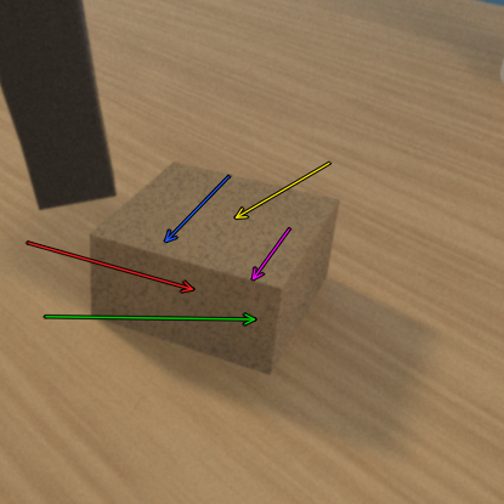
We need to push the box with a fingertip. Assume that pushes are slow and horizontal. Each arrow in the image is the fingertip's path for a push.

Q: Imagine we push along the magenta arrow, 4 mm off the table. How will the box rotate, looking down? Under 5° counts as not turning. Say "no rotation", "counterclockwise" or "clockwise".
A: clockwise
